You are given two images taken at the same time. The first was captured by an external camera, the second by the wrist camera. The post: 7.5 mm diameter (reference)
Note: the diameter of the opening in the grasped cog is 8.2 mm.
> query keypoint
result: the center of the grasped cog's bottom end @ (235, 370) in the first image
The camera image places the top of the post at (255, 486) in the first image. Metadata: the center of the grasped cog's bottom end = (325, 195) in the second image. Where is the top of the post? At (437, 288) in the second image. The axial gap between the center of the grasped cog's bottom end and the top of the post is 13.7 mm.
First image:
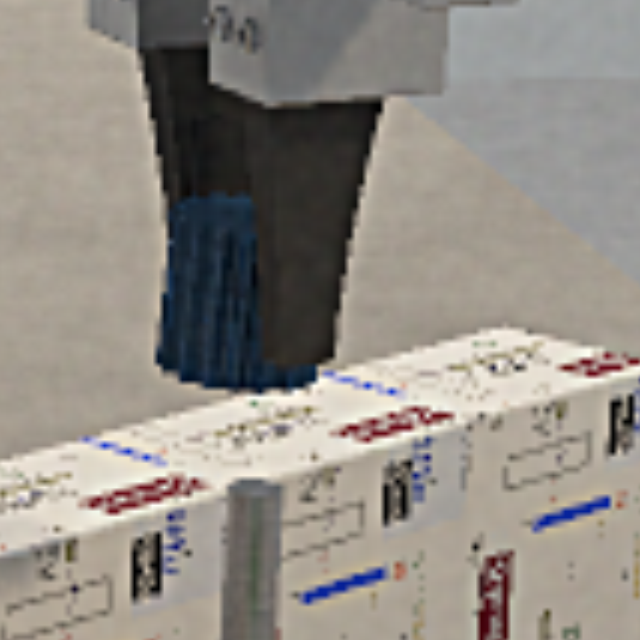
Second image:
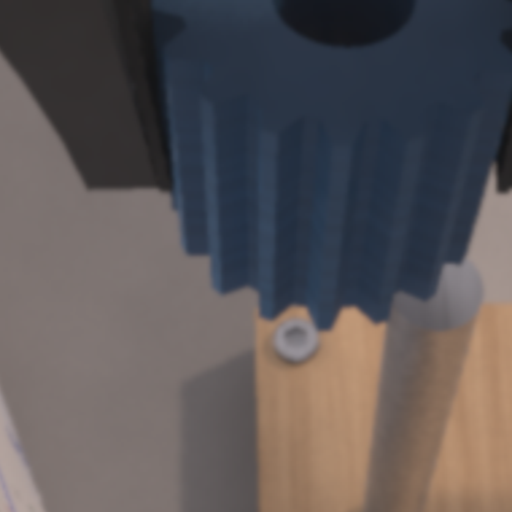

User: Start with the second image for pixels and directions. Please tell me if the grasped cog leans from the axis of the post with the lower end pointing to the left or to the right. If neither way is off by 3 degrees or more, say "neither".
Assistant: neither
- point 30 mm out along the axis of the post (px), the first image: (266, 269)
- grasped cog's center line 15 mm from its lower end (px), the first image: (248, 263)
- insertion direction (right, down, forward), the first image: [-0.01, 0.96, 0.29]
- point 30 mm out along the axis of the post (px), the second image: (479, 75)
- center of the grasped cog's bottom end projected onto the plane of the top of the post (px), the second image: (324, 279)
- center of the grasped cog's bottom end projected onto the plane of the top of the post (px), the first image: (230, 467)

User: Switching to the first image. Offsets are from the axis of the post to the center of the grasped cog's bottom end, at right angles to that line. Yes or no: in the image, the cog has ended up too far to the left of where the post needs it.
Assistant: Yes

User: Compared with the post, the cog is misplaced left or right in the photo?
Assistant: Left
